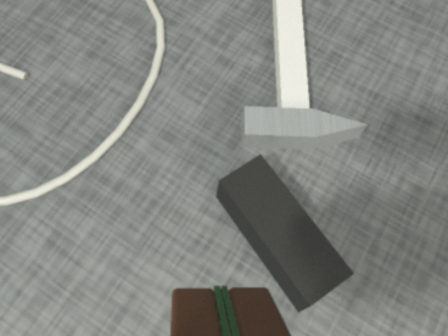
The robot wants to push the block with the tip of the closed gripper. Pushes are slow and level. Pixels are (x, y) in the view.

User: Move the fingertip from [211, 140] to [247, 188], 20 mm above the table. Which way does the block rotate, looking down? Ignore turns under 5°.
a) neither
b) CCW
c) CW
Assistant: a
